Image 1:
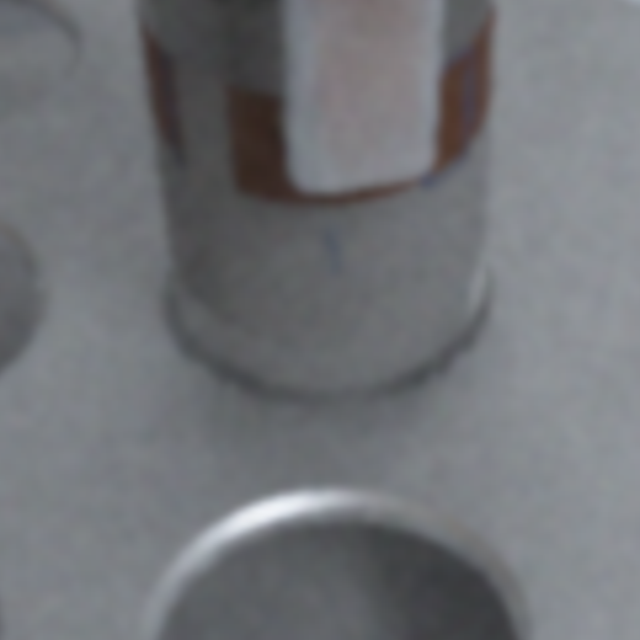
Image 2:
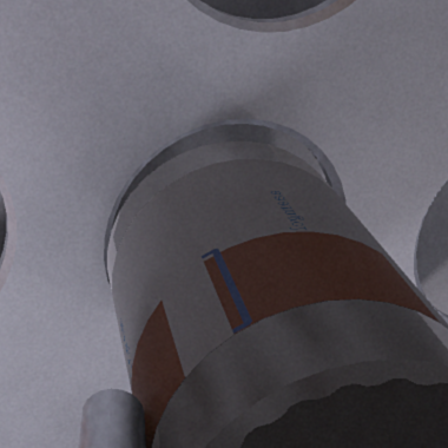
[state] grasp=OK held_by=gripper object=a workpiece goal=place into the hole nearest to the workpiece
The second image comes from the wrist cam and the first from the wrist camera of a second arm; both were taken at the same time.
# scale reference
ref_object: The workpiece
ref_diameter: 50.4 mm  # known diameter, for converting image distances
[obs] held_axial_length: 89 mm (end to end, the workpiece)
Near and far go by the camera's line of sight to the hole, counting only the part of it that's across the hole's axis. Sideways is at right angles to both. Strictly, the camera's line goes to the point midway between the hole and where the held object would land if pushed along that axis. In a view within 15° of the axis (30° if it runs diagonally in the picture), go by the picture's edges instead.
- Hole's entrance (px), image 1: (328, 290)
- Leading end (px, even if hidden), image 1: (330, 280)
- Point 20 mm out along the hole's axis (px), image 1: (323, 195)
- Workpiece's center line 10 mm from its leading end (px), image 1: (328, 237)
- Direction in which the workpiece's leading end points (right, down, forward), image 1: [-0.04, 0.66, 0.75]
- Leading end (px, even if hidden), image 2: (225, 249)
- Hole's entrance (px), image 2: (228, 239)
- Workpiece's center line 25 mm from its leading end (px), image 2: (256, 314)
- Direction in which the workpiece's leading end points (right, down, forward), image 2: [-0.12, -0.34, 0.93]
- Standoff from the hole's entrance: 3.9 mm
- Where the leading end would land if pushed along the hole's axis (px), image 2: (219, 241)
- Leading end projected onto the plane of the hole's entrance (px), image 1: (331, 298)
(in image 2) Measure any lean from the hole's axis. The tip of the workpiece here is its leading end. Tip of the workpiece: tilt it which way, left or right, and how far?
5° to the left
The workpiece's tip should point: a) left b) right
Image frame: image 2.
a
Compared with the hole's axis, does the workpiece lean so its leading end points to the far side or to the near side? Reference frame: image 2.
Far side
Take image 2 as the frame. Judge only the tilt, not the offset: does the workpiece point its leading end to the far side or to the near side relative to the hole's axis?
Far side
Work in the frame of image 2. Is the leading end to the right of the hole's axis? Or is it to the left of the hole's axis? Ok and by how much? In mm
1.9 mm left
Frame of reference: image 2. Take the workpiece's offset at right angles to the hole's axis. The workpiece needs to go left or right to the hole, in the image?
Right
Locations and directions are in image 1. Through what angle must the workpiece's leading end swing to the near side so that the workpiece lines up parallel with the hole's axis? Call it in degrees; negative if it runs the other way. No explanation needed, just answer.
6
